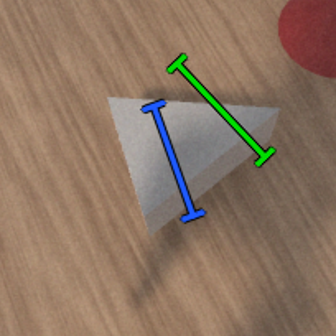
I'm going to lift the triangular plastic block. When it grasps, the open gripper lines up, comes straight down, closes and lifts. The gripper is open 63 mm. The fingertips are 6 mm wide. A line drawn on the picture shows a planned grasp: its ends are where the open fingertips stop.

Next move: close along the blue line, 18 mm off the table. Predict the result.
It's held firmly, and lifts cleanly.
